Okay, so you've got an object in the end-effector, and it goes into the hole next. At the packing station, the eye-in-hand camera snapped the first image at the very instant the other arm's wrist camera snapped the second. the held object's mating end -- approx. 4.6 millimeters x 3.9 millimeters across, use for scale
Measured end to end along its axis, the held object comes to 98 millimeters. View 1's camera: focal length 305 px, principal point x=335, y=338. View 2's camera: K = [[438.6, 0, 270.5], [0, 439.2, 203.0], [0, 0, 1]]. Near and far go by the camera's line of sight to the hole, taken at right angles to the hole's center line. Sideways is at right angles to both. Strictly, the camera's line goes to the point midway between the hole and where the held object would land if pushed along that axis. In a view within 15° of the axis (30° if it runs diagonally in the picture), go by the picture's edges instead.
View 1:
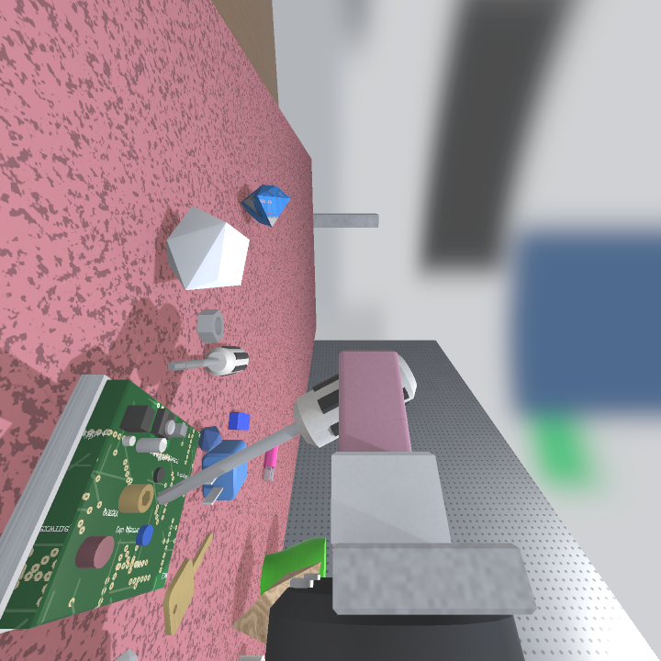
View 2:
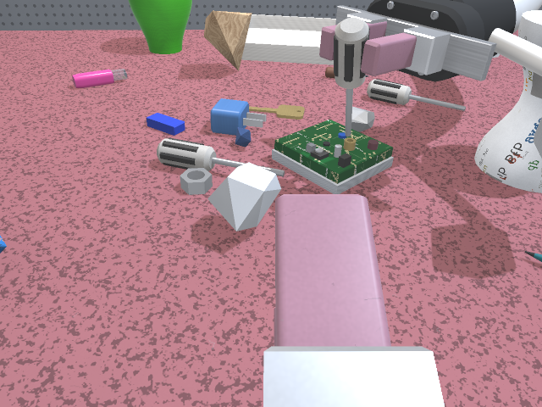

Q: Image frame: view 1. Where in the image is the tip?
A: x=160, y=499

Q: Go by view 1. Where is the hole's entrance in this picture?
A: x=146, y=498

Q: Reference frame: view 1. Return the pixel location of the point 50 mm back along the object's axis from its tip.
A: x=288, y=432

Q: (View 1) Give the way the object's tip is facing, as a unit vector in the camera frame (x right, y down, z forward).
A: [-0.89, 0.45, -0.04]

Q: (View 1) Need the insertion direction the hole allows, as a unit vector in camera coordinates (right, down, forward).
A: [-1.00, 0.00, 0.00]

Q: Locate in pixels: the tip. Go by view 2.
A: x=348, y=134

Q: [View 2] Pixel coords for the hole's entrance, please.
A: x=350, y=140

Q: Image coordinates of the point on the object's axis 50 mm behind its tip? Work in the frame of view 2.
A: x=349, y=86

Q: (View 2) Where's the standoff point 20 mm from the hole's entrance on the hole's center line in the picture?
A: x=354, y=115

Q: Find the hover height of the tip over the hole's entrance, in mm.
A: 3.6 mm

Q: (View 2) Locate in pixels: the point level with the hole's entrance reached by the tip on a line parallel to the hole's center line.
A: x=347, y=139

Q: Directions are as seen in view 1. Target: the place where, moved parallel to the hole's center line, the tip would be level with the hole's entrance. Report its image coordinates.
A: x=150, y=499

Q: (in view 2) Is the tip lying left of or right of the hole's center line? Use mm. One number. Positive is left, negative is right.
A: 2.3

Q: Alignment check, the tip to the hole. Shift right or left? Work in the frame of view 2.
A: Right

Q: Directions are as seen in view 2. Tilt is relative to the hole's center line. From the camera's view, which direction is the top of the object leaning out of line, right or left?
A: Left

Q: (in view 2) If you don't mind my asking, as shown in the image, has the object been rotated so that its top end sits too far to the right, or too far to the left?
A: Its top end sits 4° too far to the left.

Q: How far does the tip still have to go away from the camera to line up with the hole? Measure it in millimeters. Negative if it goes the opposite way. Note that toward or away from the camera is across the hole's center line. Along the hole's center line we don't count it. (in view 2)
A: -1.7

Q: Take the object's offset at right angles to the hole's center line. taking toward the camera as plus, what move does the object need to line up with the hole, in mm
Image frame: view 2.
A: +1.7 mm

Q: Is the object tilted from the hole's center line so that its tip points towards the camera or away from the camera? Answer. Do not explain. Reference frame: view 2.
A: Away
